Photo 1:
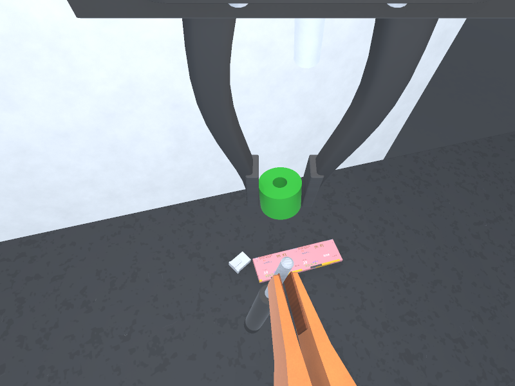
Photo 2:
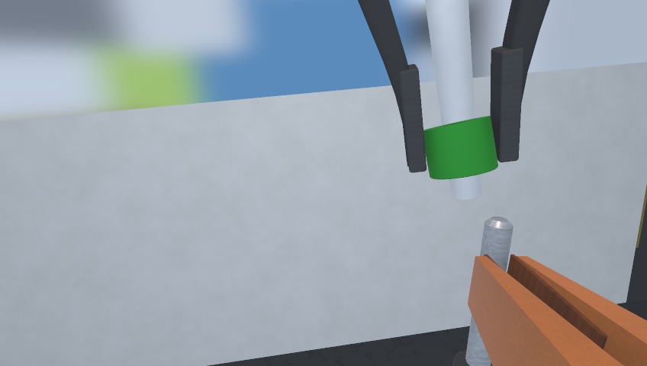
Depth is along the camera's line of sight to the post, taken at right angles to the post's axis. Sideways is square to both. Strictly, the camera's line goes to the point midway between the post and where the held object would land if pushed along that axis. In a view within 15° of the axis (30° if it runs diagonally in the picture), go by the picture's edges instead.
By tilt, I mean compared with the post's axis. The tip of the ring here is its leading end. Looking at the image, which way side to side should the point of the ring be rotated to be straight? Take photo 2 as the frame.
Left
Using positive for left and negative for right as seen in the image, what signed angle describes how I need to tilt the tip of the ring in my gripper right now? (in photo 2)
15°
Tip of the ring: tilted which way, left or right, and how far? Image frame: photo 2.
15° to the right
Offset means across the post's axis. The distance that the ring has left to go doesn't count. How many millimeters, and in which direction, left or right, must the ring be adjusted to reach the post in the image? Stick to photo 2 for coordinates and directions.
12.3 mm, right
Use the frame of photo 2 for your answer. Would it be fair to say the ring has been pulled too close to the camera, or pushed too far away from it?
pushed
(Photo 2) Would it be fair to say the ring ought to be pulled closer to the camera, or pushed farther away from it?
pulled
